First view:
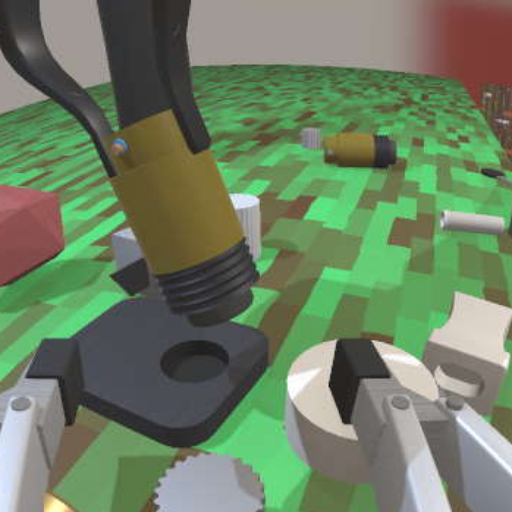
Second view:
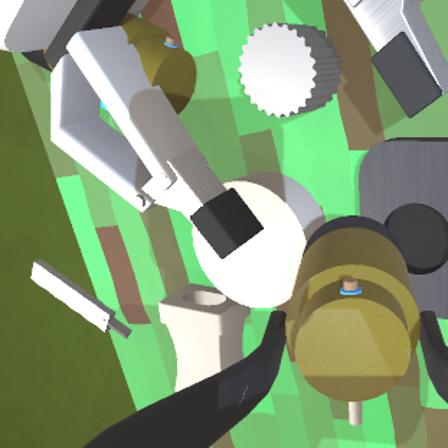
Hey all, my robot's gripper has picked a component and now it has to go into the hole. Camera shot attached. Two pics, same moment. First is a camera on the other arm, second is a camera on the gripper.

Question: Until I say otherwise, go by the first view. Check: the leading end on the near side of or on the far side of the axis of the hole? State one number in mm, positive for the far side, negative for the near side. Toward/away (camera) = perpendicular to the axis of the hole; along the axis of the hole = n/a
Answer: -8.1
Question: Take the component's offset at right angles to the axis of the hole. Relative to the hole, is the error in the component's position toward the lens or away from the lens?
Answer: Toward the lens
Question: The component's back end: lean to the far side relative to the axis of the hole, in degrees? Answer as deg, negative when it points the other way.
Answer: 12
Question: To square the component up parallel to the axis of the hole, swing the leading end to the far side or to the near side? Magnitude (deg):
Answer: 12 deg to the far side
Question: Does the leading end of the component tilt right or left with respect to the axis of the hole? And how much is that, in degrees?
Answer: 18 deg right
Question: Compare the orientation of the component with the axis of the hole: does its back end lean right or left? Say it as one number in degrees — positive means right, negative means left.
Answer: -18
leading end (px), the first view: (222, 310)
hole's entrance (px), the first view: (194, 360)
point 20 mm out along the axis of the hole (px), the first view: (189, 313)
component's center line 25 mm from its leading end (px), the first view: (191, 237)
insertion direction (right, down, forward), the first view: [0.08, 0.80, 0.60]
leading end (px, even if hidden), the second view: (352, 258)
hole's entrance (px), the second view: (416, 239)
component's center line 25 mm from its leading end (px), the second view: (352, 287)
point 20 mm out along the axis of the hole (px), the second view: (399, 258)
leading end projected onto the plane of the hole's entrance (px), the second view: (379, 235)
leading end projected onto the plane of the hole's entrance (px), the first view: (225, 372)
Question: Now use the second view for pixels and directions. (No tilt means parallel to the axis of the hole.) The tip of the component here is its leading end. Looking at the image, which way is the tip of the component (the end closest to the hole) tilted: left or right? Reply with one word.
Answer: left
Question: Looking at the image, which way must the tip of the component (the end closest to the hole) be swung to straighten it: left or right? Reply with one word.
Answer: right
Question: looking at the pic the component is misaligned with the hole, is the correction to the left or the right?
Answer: to the right
